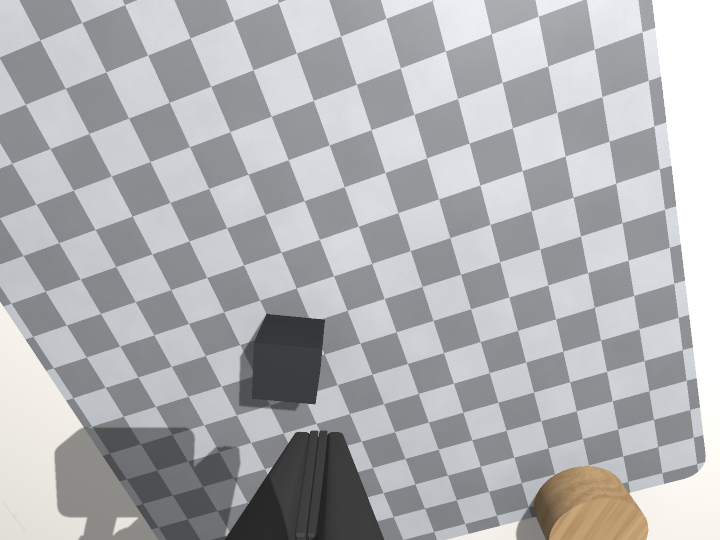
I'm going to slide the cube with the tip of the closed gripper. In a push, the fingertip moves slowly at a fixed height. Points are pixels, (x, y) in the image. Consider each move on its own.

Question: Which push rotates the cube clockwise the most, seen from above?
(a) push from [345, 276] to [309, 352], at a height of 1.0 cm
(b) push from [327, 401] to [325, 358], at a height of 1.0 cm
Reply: (a)
